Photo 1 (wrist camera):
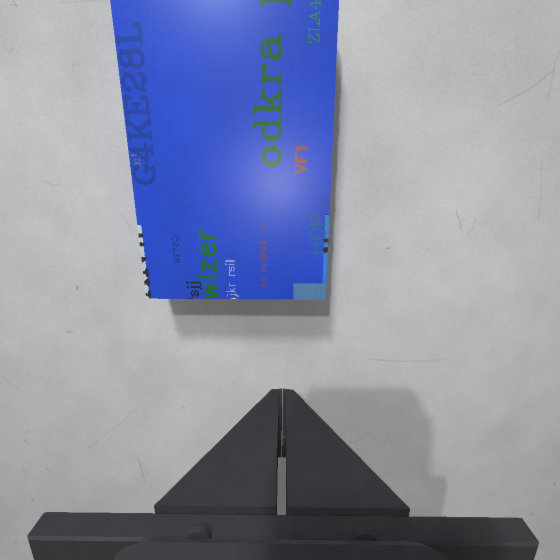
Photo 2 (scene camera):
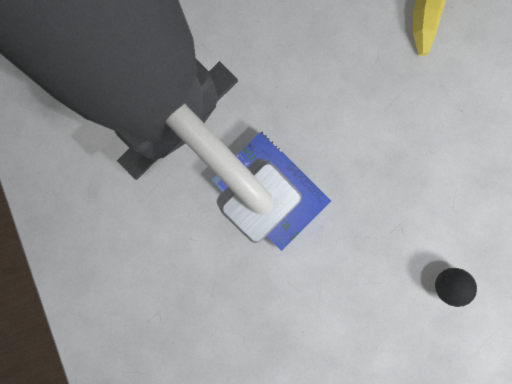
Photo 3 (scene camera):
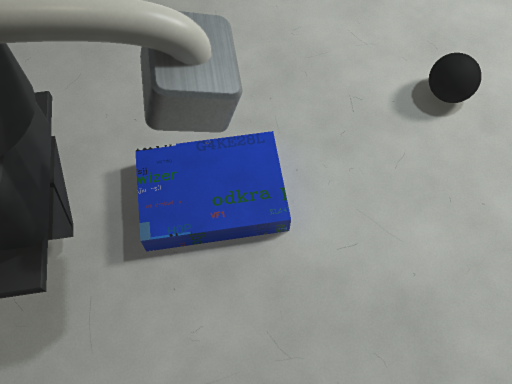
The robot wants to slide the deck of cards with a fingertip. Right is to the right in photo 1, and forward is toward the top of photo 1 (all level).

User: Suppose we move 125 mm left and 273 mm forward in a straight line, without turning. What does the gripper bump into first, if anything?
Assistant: The deck of cards
